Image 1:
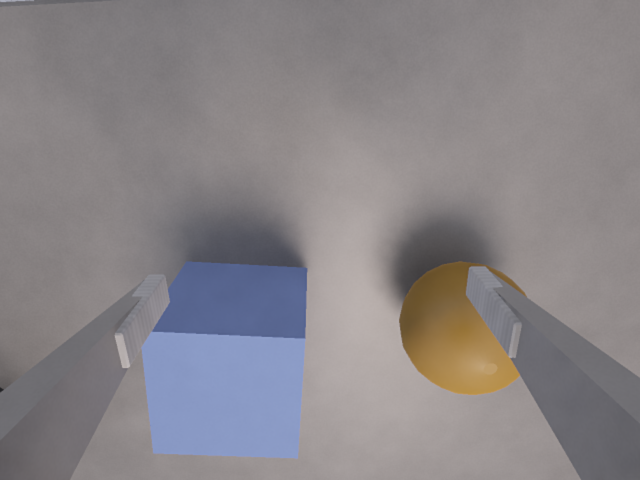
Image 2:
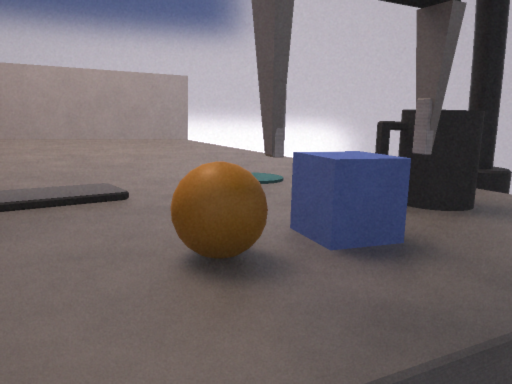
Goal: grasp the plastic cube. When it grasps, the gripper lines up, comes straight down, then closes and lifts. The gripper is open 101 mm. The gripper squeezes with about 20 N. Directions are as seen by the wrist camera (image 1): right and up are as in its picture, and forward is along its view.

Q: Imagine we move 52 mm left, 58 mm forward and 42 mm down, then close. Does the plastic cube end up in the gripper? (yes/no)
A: yes

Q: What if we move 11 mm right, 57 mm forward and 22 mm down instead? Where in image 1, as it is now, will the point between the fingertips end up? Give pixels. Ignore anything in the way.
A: (341, 319)

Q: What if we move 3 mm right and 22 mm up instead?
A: (326, 218)
